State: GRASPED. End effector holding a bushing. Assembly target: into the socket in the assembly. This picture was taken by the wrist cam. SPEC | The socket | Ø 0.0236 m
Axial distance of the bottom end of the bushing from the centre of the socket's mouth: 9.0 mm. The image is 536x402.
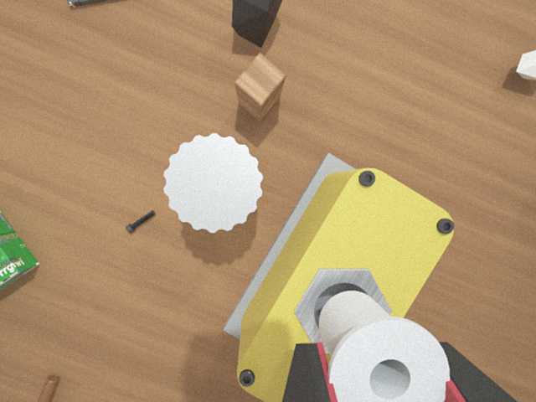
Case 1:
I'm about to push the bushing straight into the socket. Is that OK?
Yes. It's lined up and straight, so push it straight in.

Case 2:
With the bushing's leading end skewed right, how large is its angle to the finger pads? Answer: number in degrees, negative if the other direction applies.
0.0

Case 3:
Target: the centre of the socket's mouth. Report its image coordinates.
(343, 312)

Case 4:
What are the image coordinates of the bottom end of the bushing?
(350, 322)

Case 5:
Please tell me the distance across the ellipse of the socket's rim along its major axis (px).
60

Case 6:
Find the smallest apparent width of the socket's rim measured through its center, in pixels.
57

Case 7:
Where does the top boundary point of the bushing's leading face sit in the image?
(351, 290)

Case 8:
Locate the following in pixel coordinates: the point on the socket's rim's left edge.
(314, 312)

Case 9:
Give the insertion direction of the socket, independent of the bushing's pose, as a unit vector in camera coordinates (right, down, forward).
[-0.04, -0.06, 1.00]

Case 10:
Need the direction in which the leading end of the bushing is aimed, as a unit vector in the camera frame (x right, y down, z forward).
[-0.04, -0.06, 1.00]

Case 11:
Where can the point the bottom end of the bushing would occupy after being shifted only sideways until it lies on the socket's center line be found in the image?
(350, 322)

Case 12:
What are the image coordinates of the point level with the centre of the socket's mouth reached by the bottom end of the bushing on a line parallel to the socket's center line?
(343, 312)

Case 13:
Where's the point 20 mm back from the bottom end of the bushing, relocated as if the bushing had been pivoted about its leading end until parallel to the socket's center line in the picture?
(371, 352)

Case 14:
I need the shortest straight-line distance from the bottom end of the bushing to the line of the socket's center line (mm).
0.0
